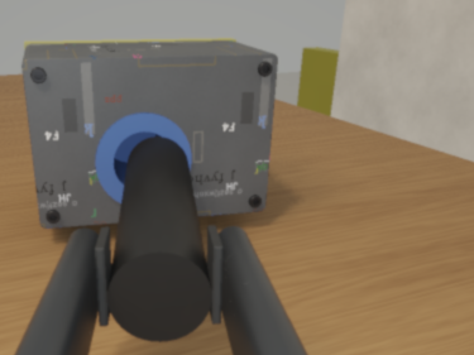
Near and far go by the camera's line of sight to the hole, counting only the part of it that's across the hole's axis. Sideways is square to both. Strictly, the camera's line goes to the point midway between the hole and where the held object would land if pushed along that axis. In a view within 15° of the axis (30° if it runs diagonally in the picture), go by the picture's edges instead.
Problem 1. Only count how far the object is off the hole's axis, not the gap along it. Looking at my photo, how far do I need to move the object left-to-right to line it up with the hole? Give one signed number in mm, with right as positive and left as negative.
-3.7 mm

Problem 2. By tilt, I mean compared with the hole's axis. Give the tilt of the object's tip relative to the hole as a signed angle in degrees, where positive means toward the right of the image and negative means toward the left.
+9°

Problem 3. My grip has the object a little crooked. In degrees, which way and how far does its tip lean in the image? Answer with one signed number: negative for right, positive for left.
-9°

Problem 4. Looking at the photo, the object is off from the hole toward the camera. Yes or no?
No

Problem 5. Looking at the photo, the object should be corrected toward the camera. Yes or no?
Yes

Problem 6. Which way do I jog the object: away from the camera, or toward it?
toward
